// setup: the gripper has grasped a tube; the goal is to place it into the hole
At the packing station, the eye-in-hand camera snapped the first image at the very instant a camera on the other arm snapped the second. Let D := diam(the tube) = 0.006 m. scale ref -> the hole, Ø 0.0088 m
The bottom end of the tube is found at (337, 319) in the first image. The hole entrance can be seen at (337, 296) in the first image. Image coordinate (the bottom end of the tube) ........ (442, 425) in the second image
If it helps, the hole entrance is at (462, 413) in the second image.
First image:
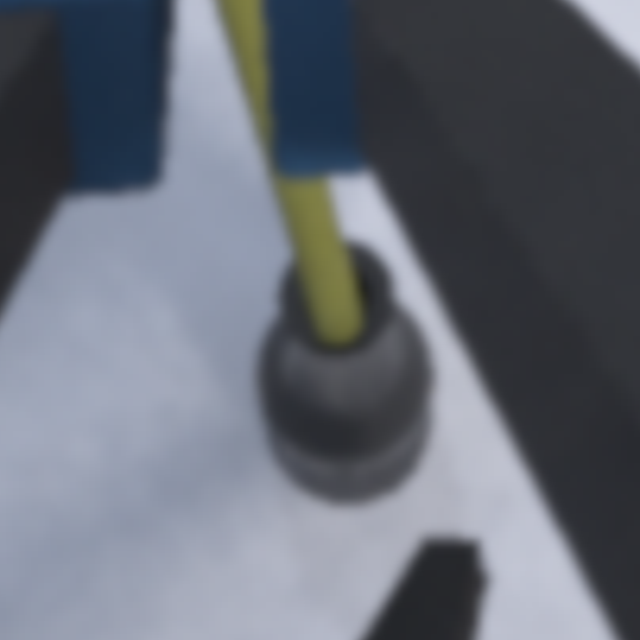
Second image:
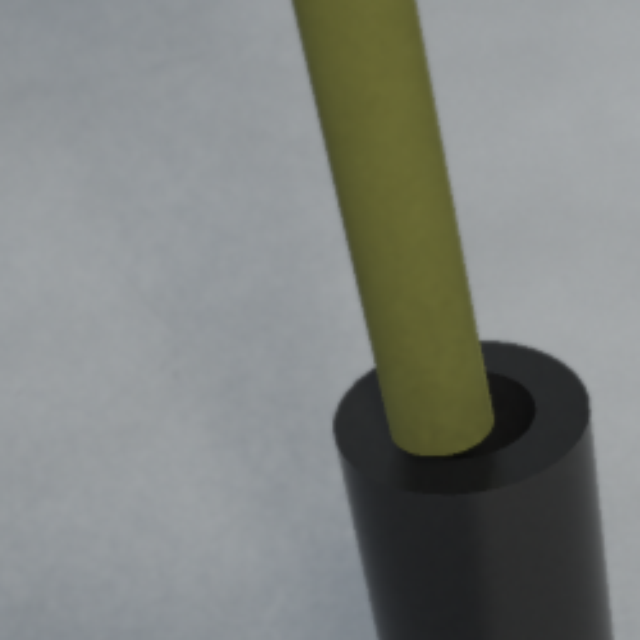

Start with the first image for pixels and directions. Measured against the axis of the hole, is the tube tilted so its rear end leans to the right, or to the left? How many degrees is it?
Left, 2.5°
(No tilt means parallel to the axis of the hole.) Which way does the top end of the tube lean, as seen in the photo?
Left
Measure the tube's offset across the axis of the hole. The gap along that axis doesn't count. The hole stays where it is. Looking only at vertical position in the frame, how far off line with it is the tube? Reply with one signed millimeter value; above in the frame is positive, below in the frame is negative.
-3.2 mm
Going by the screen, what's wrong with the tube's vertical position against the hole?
It's low
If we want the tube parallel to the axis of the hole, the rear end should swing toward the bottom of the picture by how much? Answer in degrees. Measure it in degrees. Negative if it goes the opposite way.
0.9
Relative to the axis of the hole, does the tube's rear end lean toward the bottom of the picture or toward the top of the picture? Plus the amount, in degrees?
Up, 0.9°
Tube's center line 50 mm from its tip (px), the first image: (306, 203)
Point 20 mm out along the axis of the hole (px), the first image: (333, 256)
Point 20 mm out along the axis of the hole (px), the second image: (415, 114)
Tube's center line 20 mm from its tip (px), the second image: (377, 113)
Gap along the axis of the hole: 1.6 mm
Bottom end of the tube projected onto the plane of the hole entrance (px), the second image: (445, 446)
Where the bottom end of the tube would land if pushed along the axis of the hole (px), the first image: (338, 322)
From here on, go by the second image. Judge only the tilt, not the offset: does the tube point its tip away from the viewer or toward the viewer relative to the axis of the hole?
Toward
